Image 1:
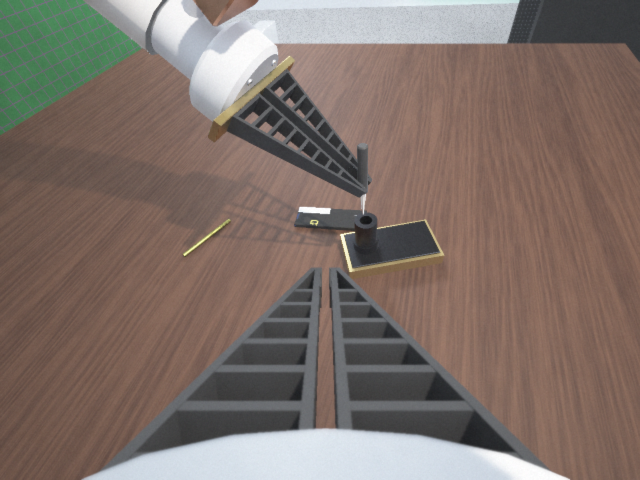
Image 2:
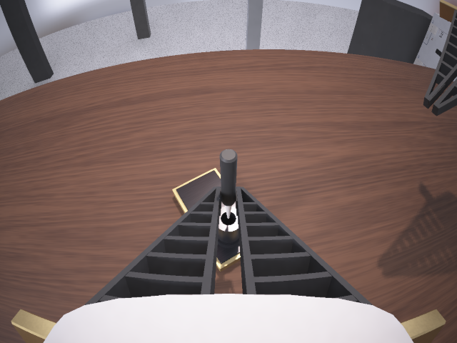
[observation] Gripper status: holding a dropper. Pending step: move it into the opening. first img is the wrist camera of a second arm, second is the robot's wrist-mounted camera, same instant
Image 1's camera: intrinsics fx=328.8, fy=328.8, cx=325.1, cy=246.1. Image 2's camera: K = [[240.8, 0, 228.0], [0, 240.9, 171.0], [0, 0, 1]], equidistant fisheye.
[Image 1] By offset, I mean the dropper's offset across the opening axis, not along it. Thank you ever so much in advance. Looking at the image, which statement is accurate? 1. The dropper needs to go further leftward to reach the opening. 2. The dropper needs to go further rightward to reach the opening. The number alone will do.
2
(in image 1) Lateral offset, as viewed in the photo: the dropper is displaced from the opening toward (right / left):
Left
